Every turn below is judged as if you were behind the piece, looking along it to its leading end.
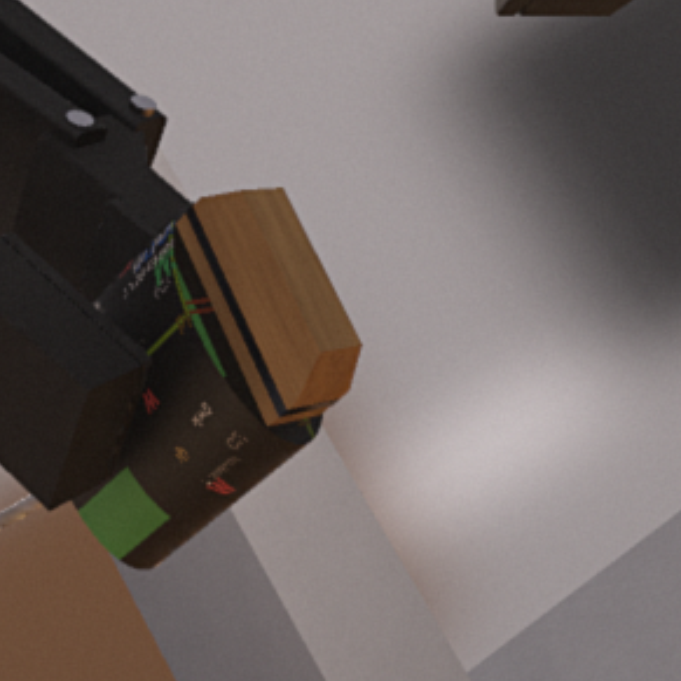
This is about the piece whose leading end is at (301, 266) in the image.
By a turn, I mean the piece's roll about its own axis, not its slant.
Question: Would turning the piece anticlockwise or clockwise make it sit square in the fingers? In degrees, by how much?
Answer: Clockwise, 12°
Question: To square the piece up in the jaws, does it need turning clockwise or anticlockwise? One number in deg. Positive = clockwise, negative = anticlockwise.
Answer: 12
